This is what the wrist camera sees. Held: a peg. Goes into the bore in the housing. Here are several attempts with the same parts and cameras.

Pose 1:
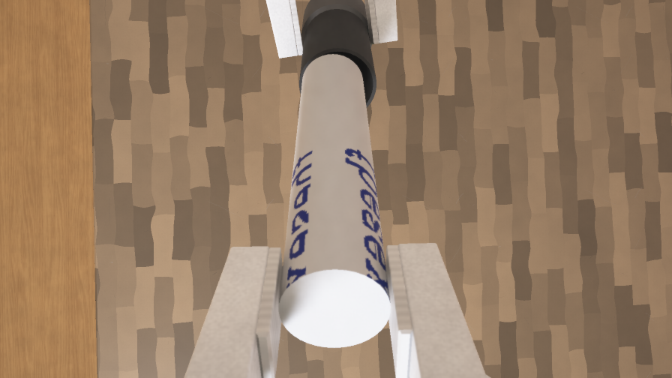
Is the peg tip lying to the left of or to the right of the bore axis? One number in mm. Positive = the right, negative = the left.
-2

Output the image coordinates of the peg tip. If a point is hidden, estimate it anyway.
(332, 83)

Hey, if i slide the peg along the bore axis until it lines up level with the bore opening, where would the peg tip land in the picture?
(332, 78)

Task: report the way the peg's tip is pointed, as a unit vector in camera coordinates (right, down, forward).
[-0.01, -0.57, 0.82]

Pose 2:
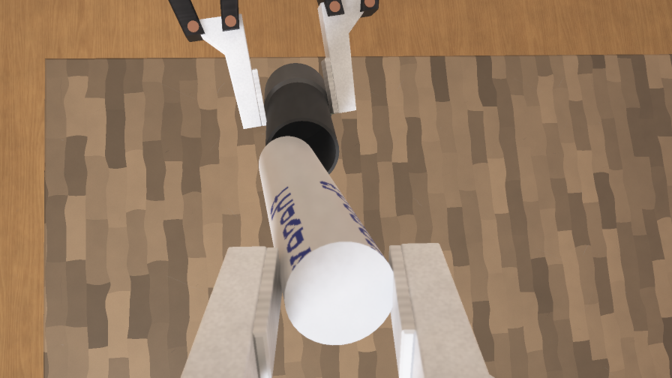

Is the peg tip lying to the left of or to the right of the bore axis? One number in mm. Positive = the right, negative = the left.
-6

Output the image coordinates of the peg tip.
(287, 164)

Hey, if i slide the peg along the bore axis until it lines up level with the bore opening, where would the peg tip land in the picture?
(287, 160)

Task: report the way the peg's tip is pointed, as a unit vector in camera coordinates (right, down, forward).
[-0.18, -0.27, 0.94]

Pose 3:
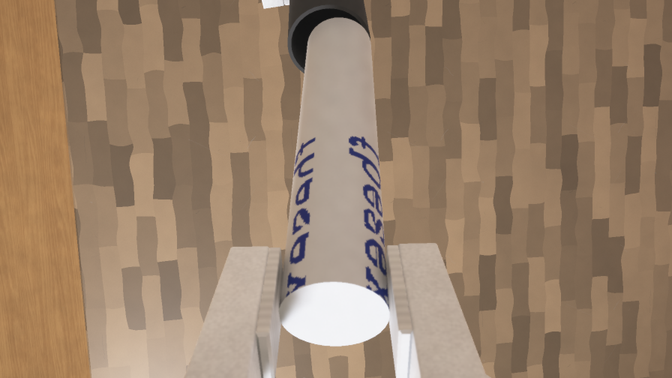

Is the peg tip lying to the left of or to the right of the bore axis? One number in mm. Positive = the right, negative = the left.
3

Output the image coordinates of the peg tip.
(339, 47)

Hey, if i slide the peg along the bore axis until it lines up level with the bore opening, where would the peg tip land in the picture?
(339, 46)

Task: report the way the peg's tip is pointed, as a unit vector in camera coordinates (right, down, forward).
[0.01, -0.68, 0.73]
